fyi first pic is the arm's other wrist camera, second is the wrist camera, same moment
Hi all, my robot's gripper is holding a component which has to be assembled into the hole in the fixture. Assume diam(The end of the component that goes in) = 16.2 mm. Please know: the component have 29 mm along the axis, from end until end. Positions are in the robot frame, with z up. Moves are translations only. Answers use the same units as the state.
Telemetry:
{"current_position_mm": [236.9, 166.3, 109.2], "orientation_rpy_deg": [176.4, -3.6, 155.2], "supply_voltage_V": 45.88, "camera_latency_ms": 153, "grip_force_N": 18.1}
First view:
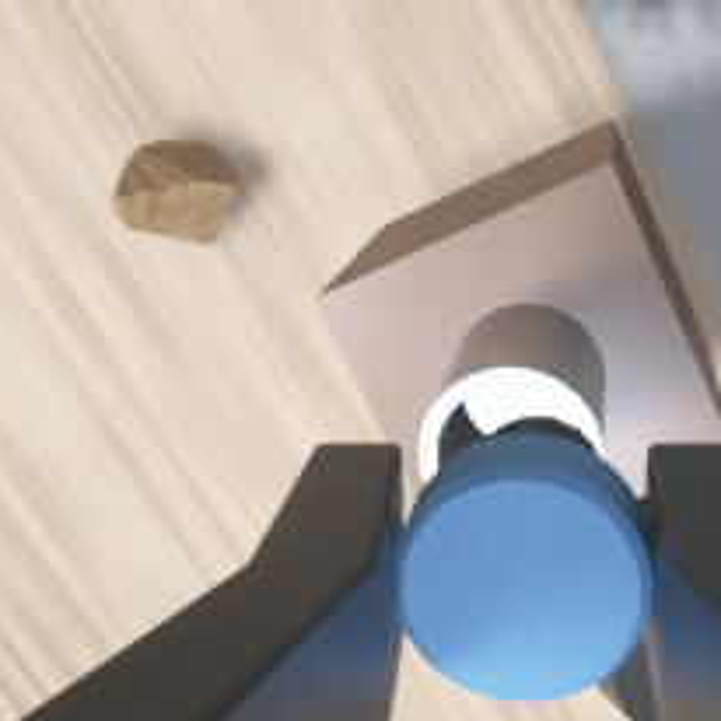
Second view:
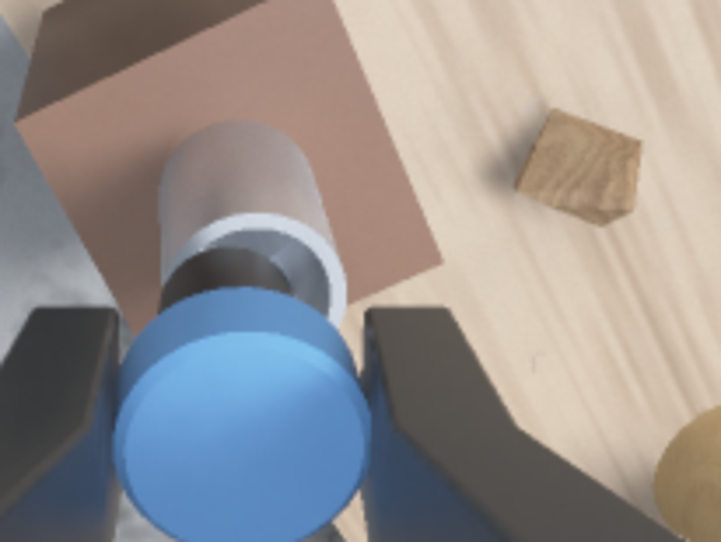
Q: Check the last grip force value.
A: 18.1 N

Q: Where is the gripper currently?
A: [236.9, 166.3, 109.2]

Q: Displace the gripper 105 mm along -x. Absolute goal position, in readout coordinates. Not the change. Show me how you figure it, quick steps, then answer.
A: Now at [236.9, 166.3, 109.2]
Move by [-105.0, 0.0, 0.0]
x: 236.9 - 105.0 = 131.9
y: 166.3 + 0.0 = 166.3
z: 109.2 + 0.0 = 109.2
Final answer: [131.9, 166.3, 109.2]
